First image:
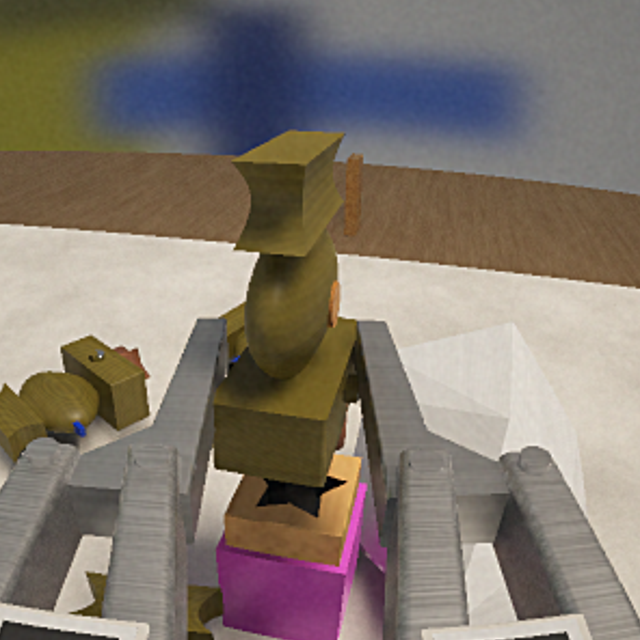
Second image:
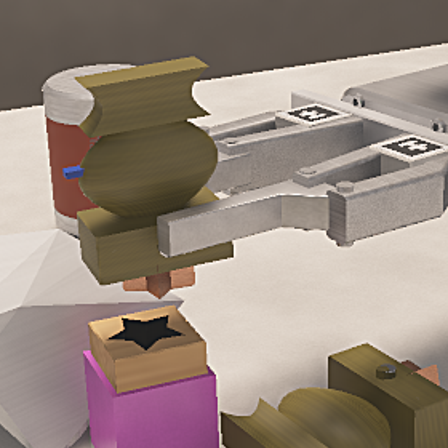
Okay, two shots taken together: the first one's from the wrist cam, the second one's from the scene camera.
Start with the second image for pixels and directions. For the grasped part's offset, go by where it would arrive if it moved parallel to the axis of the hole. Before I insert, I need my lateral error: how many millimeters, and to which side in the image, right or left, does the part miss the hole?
4.6 mm, right
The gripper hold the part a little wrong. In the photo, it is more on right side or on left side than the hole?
Right side
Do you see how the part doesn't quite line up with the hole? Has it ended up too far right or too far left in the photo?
It's ended up too far right.
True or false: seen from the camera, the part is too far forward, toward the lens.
False
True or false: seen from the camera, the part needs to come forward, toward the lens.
True
